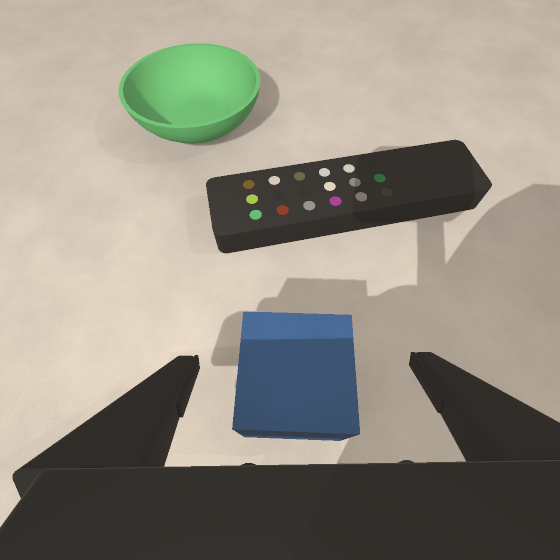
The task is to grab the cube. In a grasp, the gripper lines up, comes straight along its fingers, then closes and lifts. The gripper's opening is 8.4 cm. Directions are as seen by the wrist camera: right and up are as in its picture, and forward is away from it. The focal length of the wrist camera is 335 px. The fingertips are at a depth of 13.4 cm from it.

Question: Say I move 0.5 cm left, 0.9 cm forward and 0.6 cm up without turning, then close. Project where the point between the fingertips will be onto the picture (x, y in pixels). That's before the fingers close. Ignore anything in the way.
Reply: (292, 341)

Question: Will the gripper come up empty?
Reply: No
